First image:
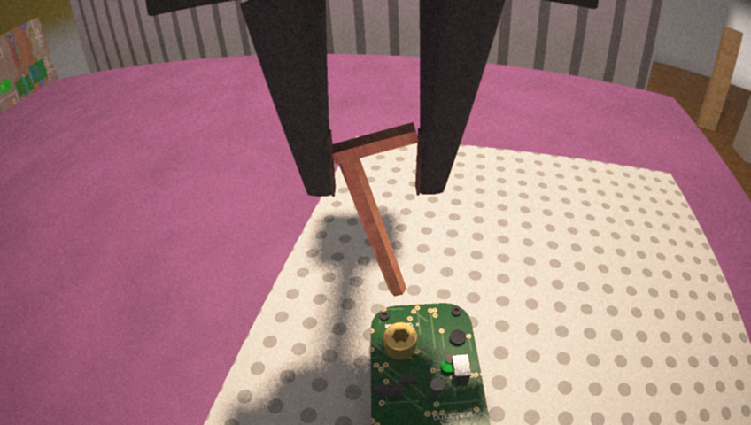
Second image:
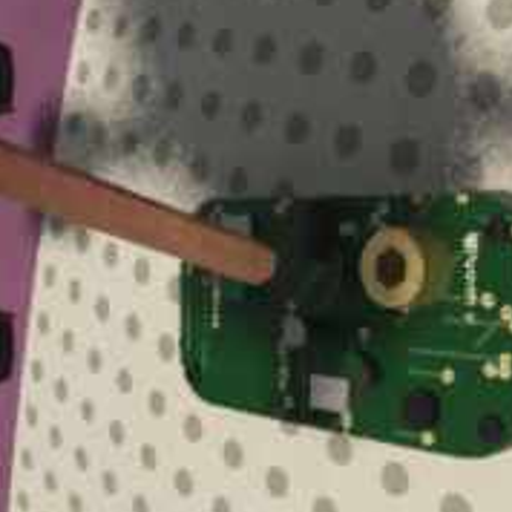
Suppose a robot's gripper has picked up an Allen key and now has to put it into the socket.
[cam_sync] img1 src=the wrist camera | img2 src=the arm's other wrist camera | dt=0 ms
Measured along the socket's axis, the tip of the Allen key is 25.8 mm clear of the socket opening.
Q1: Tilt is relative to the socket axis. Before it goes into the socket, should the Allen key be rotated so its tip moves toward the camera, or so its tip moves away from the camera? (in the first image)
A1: It should be rotated so its tip moves away from the camera.
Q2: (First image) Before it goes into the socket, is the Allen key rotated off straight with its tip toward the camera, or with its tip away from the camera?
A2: It's rotated with its tip toward the camera.
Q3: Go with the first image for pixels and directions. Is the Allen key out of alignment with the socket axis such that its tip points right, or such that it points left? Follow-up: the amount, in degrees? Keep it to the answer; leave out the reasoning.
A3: 14° right
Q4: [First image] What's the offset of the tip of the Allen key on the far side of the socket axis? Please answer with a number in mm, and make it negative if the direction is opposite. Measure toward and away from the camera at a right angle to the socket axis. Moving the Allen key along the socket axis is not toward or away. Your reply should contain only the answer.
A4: 0.3
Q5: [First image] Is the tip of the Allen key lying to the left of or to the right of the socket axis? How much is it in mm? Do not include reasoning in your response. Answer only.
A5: 0.6 mm left
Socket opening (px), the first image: [400, 335]
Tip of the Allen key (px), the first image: [398, 290]
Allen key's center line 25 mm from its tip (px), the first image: [375, 230]
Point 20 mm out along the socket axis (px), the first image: [400, 302]
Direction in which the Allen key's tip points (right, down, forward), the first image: [0.29, 0.78, 0.55]
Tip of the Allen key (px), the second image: [262, 264]
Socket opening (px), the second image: [389, 267]
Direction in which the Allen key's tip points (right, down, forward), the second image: [0.59, 0.27, 0.76]
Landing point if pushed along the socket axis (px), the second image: [391, 264]
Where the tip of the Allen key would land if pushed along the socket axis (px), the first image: [398, 334]
